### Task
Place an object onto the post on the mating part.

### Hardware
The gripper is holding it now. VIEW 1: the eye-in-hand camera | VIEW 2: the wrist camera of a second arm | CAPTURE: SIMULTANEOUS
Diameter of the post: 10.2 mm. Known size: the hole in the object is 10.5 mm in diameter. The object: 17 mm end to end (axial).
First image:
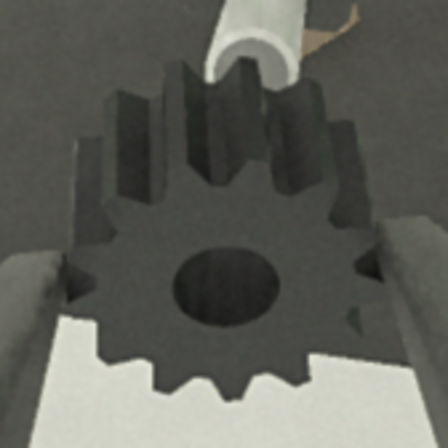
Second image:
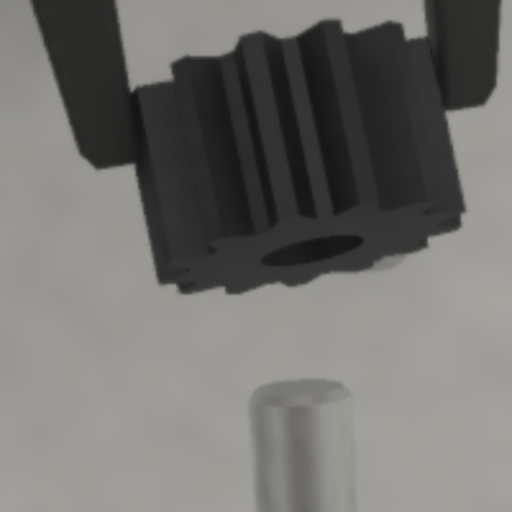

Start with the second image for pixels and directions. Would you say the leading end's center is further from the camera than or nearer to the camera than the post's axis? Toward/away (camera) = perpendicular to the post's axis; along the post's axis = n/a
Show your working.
The second image: leading end at [312, 251], post at [299, 387]
The first image: leading end at [218, 177], post at [251, 74]
Let g be the gap along the axis, d the offset away from the second image's camera, and s the offset to the right in the second image
s ≈ 2.0 mm
In the second image it looks 13.3 mm out along the axis: 0.98 g + 0.18 d = 13.3
In the first image it looks 11.4 mm out along the axis: 0.28 g + 0.95 d + 0.1 s = 11.4
Solving: g = 12.1 mm, d = 8.2 mm
So: further
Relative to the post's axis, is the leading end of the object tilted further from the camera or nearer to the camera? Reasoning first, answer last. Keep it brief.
If it were straight, the object would be seen about 84° from end-on
It's seen about 102° from end-on
Its rear end leans 102 - 84 = 18° further from the camera, so its leading end points nearer to the camera
So: nearer
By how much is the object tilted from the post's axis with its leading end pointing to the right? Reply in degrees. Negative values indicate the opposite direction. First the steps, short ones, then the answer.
Leading end at [312, 251]
10 mm back along its center line: [292, 153]
If it were straight, that would be at [306, 147]
The difference has a component of 14.7 px to the left
At about 10.17 px/mm, that's 14.7 / 10.17 = 1.4 mm
Its rear end leans asin(1.4 / 10) = 8° that way, so its leading end points to the right
So: 8
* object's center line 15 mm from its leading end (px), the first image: [224, 272]
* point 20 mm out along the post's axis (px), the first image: [239, 129]
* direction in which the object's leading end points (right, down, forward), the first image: [-0.02, -0.57, 0.82]
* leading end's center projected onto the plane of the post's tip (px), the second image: [319, 371]
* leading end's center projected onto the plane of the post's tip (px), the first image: [226, 141]
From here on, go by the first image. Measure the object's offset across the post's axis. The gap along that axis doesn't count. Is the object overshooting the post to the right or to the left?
left
